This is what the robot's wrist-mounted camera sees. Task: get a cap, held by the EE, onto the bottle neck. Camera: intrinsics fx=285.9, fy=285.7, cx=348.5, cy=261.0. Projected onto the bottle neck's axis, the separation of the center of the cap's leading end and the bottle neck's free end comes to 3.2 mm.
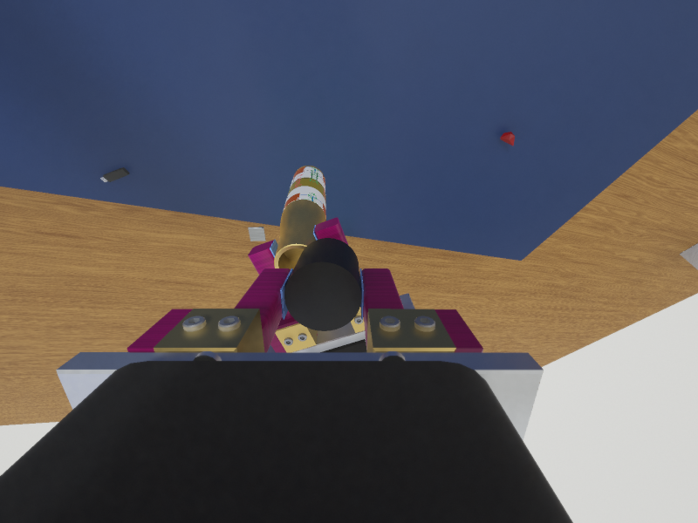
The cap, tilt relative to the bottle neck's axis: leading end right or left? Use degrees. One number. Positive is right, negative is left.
6
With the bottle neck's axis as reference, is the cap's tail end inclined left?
yes
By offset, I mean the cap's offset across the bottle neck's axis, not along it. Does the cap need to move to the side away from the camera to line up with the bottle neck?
Yes
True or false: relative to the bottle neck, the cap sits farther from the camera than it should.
False
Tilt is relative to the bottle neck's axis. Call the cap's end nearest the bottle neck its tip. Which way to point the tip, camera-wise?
Toward the camera.
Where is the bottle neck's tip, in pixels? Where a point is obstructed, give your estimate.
(297, 264)
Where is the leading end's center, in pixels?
(328, 266)
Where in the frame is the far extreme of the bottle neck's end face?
(297, 283)
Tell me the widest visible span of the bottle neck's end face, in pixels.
46 px
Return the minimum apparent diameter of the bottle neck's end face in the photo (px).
37 px
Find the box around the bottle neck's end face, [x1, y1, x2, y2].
[274, 245, 320, 283]
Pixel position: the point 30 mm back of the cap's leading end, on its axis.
(323, 297)
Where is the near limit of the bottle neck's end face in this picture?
(298, 245)
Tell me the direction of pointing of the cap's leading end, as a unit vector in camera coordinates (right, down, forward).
[0.00, -0.34, 0.94]
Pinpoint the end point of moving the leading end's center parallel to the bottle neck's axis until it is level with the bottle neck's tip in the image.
(328, 262)
